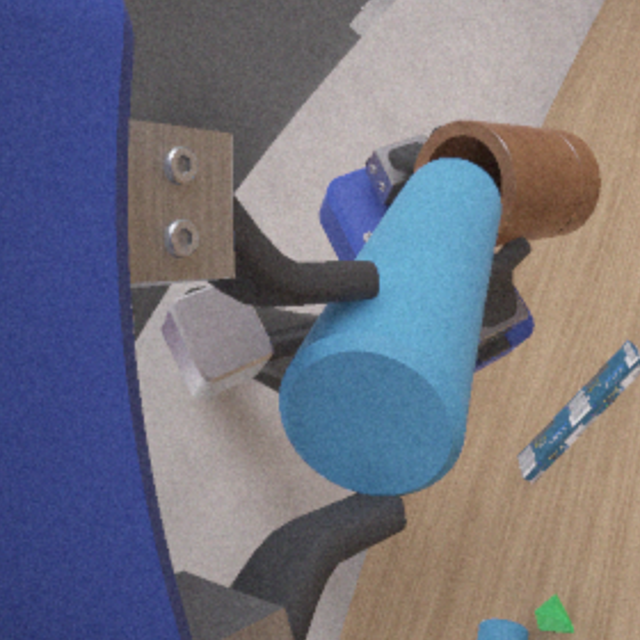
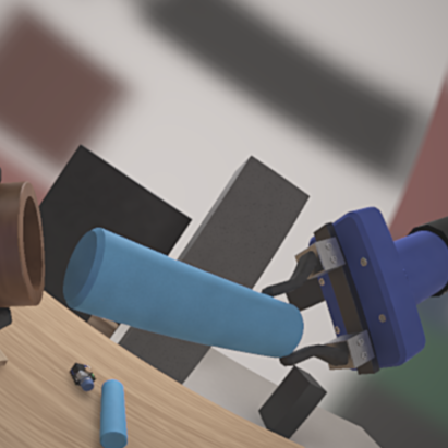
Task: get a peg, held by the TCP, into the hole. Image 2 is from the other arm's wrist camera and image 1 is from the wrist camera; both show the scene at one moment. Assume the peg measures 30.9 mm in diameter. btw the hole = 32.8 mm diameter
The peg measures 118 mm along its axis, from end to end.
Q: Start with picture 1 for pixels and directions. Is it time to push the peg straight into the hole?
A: Not yet. Swing the peg's rear end 15° up in the image and 30° away from the camera, pivoting on its leading end. Move the peg 6 mm up in the image and 7 mm away from the camera. Then guide it straight in.
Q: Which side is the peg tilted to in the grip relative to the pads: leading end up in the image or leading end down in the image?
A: up
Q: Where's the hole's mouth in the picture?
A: [460, 185]
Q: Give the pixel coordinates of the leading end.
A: [451, 206]
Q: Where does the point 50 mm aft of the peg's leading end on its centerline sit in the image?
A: [427, 266]
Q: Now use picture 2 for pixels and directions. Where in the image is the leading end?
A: [79, 265]
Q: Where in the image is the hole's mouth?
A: [33, 243]
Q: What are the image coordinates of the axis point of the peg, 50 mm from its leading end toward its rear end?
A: [187, 303]
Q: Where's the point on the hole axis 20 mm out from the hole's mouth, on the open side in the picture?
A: [90, 239]
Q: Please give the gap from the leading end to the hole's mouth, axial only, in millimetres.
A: 15 mm
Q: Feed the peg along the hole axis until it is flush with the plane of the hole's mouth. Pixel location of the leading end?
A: [37, 268]
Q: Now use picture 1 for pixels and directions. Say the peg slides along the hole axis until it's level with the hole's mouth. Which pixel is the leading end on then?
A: [480, 204]
